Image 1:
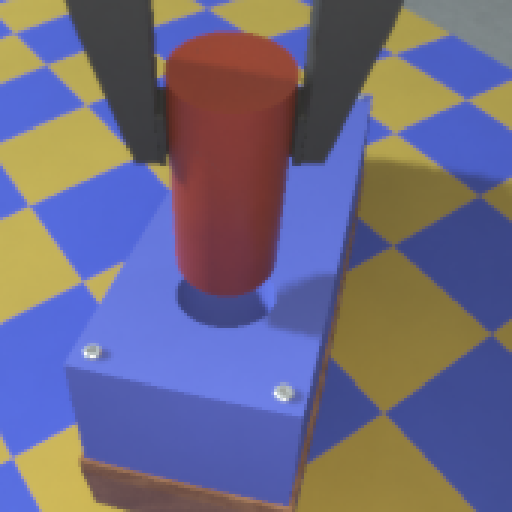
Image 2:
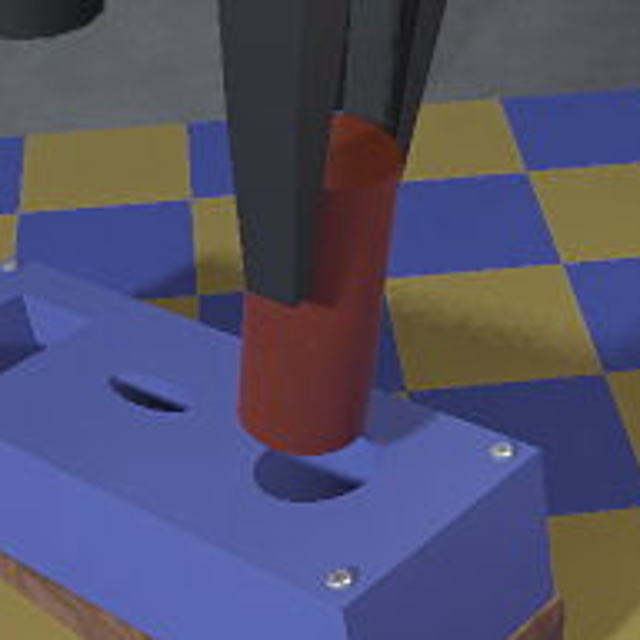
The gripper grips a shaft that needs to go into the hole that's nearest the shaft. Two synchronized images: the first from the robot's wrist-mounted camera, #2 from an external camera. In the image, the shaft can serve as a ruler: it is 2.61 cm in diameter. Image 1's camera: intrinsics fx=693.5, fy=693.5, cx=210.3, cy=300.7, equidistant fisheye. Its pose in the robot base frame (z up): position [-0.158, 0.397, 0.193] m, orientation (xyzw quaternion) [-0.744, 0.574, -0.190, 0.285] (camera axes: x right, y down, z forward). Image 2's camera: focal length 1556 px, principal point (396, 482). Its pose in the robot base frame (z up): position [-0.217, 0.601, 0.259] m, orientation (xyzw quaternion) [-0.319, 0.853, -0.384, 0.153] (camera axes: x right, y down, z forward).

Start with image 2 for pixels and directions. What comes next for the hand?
Tilt the shaft's rear end 13.0° to the left and 9.1° away from the viewer, pivoting on its tip. Move the shaft 0.11 cm to the right and 0.07 cm toward the viewer. Then guide it straight in.
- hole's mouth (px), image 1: (225, 293)
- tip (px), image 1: (226, 254)
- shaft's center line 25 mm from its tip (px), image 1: (228, 189)
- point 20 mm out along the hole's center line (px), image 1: (226, 232)
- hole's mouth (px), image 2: (318, 463)
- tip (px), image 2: (302, 412)
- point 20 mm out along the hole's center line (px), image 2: (301, 380)
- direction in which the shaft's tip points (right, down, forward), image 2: [-0.12, 0.74, 0.67]
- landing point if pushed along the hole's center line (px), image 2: (312, 462)
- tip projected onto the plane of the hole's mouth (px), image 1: (225, 290)
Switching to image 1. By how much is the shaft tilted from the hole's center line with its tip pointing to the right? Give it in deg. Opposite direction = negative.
-0.5
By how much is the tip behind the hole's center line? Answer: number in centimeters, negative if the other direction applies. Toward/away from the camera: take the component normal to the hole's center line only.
0.13
